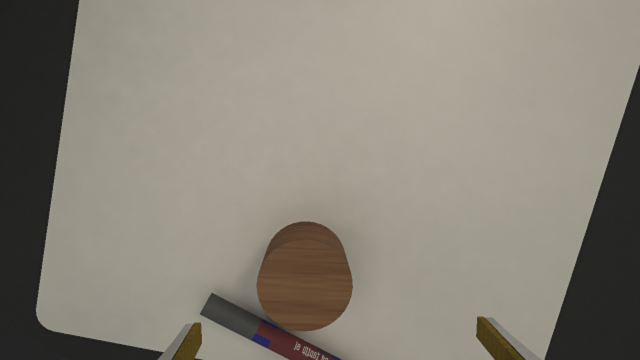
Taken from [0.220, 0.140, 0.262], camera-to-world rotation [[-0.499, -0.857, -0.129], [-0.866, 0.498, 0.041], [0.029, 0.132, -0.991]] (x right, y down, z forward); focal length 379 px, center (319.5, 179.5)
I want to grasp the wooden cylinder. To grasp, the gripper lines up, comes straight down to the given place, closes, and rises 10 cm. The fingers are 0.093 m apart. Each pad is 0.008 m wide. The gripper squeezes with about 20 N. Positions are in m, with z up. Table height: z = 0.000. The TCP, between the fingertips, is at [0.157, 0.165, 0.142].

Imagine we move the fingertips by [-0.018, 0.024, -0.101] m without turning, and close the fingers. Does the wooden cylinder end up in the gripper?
Yes.

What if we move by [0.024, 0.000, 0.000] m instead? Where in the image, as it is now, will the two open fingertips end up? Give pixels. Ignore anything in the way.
[162, 273] and [443, 268]

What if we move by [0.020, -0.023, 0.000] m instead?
[228, 247] and [509, 243]

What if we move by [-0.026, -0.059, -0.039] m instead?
[373, 268] and [580, 264]

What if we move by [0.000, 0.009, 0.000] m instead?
[178, 345] and [452, 339]

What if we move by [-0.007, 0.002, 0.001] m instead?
[208, 352] and [481, 345]

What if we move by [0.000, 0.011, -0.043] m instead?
[208, 292] and [414, 288]
